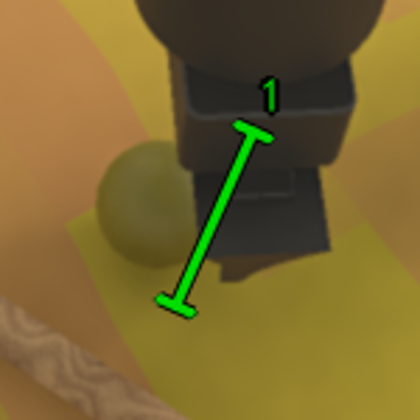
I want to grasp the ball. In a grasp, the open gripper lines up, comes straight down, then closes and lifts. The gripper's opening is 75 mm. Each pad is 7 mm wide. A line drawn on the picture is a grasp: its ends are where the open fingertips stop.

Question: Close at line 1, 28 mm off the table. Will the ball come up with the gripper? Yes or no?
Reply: No
